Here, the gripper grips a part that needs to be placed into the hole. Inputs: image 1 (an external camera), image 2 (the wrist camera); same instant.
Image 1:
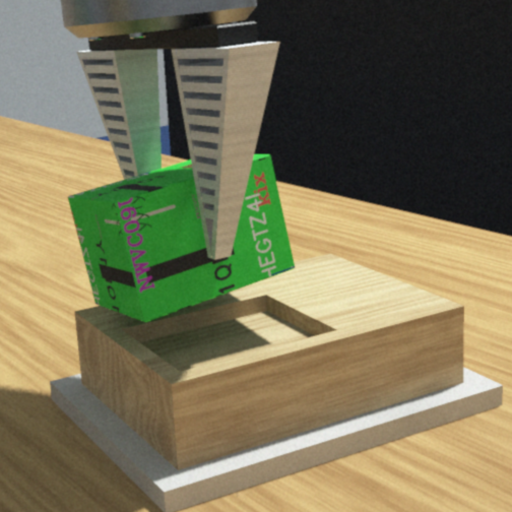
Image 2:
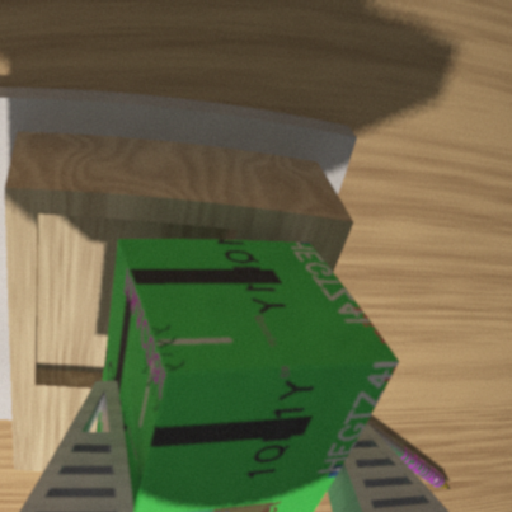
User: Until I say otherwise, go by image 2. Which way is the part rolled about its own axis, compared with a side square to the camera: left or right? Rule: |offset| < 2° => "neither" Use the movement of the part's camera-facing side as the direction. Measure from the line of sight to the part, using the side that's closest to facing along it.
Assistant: right
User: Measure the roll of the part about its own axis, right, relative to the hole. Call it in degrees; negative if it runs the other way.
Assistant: 0
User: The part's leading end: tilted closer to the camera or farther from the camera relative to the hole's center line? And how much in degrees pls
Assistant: 4° farther
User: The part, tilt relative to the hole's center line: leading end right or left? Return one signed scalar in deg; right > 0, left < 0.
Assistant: -10
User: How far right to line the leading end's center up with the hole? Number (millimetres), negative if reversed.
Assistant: -16.4
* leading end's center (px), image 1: [193, 287]
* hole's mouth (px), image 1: [227, 329]
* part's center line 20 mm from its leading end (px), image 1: [179, 231]
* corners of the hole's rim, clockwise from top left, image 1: [121, 329], [266, 294], [337, 330], [179, 371]
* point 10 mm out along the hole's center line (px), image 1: [225, 301]
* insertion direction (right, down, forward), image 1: [0.07, 0.96, 0.28]
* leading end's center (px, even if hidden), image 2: [195, 343]
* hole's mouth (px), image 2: [124, 316]
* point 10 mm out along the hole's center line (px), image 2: [126, 345]
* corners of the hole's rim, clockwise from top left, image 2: [37, 214], [237, 230], [187, 394], [34, 385]
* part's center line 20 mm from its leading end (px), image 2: [221, 405]
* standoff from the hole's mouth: 11.3 mm
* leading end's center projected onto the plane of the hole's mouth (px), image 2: [190, 310]
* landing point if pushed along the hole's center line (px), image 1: [195, 318]
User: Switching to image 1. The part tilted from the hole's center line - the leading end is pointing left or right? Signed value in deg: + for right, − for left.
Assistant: 9
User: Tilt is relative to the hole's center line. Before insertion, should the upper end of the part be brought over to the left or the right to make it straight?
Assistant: right
